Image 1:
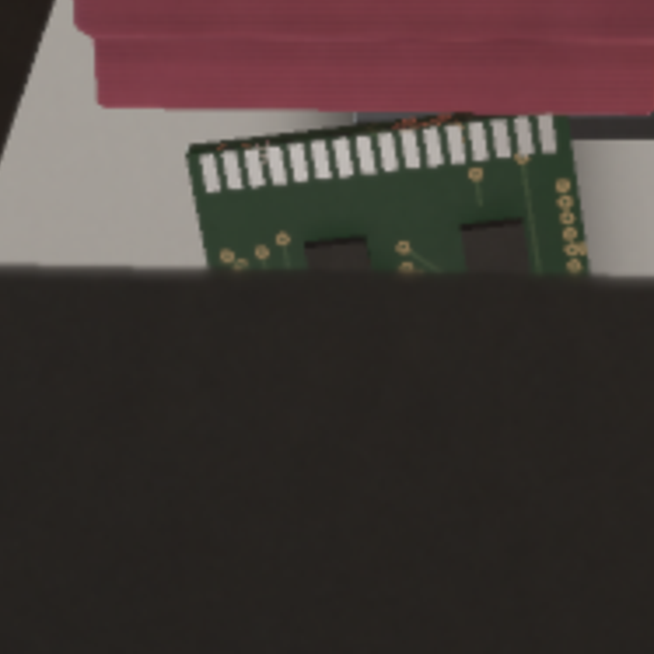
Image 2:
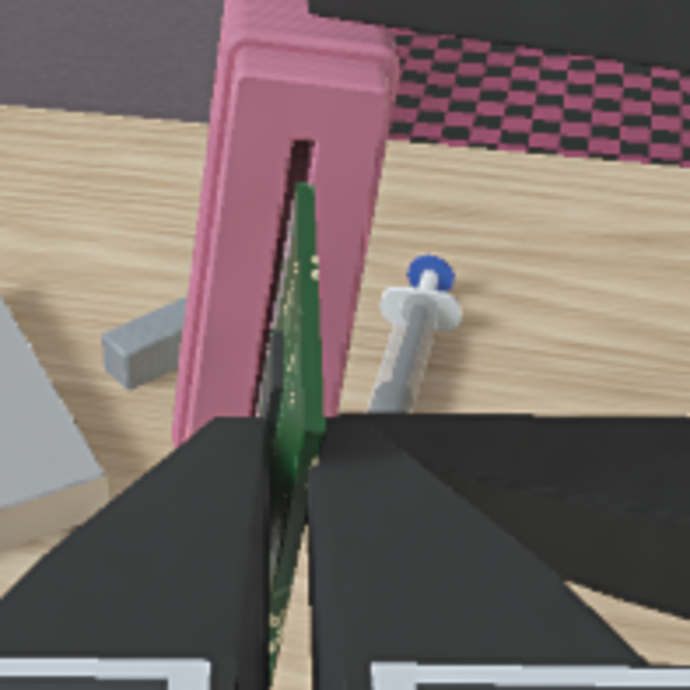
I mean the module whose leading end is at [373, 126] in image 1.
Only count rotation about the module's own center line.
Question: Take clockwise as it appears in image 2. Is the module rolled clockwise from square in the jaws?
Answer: yes

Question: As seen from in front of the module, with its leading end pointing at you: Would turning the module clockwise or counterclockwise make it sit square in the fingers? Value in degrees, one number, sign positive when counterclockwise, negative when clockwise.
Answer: -8.6

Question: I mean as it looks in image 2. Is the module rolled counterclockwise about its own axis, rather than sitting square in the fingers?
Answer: no

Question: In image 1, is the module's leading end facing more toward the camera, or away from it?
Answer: toward
